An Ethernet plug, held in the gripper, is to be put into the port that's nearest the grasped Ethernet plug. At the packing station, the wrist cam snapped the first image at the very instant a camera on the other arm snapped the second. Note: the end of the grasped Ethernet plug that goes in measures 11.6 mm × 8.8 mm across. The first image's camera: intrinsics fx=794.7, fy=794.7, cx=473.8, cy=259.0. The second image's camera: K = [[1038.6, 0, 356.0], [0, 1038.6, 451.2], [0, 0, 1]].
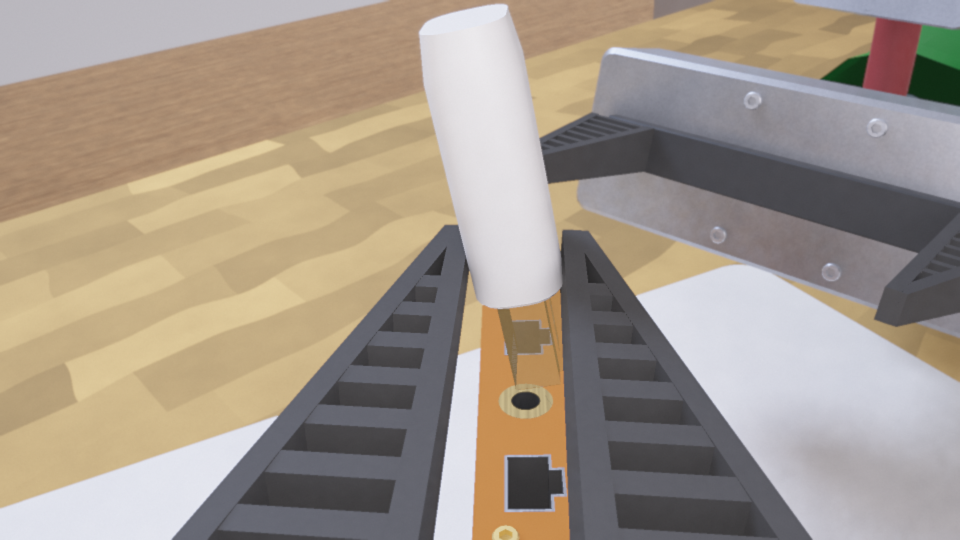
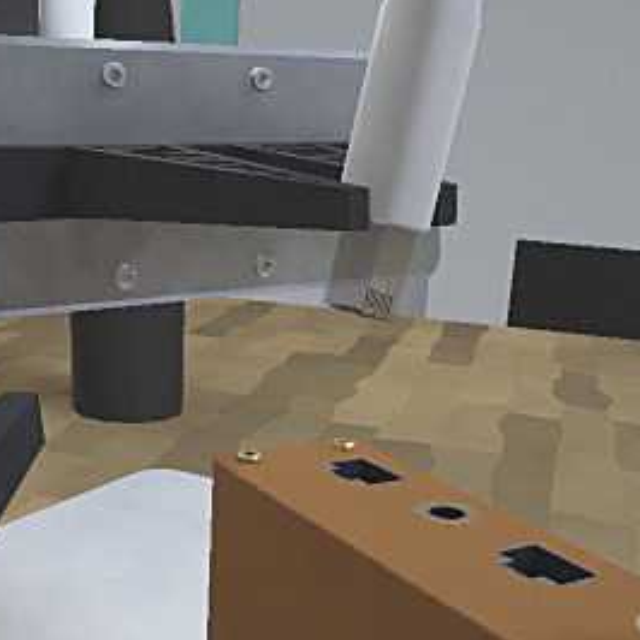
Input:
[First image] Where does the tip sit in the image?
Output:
(538, 365)
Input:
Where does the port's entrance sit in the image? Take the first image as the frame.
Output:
(528, 482)
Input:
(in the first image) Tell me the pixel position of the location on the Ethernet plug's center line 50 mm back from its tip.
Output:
(468, 39)
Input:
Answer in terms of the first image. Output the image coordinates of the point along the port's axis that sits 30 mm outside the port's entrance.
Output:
(525, 339)
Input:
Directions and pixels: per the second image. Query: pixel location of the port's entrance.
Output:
(365, 471)
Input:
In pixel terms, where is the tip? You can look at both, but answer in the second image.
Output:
(359, 312)
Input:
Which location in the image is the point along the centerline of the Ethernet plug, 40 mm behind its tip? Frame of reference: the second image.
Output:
(418, 63)
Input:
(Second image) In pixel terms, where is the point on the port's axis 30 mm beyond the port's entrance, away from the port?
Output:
(380, 297)
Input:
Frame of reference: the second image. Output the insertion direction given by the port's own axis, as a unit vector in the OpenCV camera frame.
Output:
[-0.07, 0.95, 0.29]
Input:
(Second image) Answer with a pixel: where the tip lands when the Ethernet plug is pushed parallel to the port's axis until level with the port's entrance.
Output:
(347, 467)
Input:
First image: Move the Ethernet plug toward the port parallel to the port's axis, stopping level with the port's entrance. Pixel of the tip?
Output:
(540, 495)
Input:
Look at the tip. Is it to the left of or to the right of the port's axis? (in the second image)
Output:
left
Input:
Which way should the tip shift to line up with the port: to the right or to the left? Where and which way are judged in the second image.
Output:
right
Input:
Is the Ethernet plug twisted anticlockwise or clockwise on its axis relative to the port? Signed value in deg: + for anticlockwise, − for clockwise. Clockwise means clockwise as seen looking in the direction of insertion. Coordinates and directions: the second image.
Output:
-2.0
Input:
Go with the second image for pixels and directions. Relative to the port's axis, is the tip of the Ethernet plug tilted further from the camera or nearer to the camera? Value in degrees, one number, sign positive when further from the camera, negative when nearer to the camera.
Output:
-3.5
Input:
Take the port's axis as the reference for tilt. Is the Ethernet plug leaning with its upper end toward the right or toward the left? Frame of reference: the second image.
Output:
Its upper end is leaning toward the right.
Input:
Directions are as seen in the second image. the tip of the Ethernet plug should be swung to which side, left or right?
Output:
right
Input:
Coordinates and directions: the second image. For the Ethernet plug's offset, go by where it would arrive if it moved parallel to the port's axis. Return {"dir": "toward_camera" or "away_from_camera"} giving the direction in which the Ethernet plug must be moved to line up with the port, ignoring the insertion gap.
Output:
{"dir": "toward_camera"}
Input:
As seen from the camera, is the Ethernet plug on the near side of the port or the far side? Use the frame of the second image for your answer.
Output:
far
